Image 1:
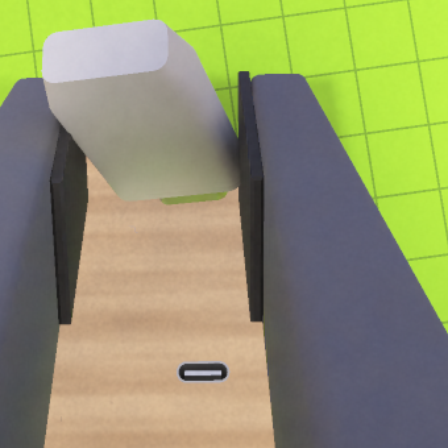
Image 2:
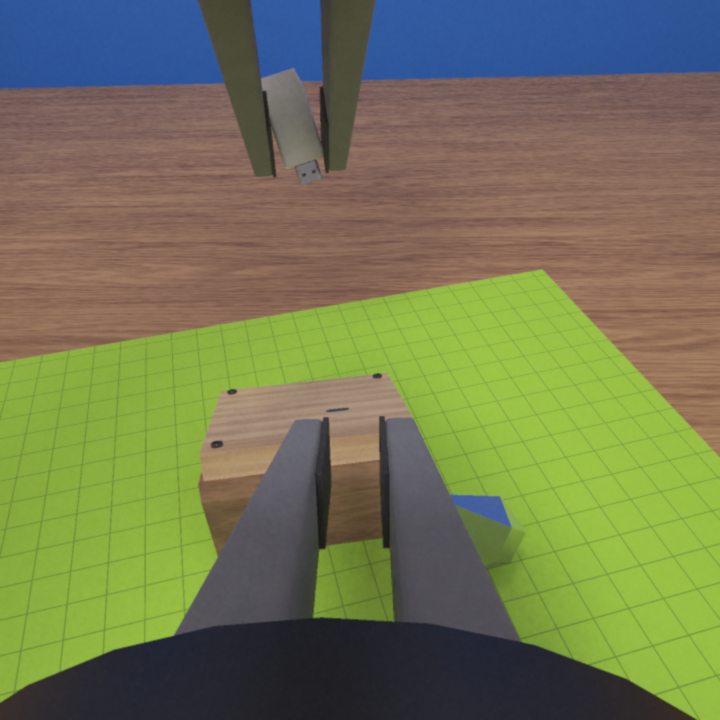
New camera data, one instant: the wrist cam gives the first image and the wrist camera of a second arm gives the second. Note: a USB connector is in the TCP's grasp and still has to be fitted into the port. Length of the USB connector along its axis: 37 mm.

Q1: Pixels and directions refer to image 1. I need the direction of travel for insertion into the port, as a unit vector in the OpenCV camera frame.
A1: [0.02, 0.53, 0.85]
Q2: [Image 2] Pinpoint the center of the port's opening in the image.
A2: (337, 409)
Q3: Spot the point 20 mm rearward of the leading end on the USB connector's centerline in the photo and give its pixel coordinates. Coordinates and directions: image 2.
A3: (293, 125)
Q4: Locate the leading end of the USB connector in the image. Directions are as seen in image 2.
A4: (311, 182)
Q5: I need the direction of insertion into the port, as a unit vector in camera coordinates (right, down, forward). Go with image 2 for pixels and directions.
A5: [0.08, 0.96, 0.27]
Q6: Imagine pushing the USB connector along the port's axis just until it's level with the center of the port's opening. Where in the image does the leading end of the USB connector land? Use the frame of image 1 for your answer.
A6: (195, 374)
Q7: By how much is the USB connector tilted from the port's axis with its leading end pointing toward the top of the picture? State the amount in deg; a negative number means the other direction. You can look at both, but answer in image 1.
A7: 1
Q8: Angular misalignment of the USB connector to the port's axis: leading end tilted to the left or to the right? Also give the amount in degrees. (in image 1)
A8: Right, 13°
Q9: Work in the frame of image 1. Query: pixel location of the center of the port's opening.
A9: (203, 372)
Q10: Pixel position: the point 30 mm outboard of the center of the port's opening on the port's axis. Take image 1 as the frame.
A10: (203, 324)
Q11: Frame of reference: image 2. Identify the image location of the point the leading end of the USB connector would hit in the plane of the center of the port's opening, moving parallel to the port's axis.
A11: (334, 410)
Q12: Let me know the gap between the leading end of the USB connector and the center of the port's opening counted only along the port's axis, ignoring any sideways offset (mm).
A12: 86 mm
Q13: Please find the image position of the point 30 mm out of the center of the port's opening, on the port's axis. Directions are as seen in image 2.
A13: (330, 335)
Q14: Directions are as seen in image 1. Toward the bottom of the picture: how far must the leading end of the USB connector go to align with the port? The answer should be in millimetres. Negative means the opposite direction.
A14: 0
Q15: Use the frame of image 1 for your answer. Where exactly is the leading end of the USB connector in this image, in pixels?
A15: (193, 193)
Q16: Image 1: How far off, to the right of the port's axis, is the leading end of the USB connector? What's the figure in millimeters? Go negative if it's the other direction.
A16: -1
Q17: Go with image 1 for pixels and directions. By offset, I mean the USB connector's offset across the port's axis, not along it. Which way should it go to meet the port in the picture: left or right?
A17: Right
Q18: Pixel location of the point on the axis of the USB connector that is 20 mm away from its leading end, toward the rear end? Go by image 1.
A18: (150, 124)
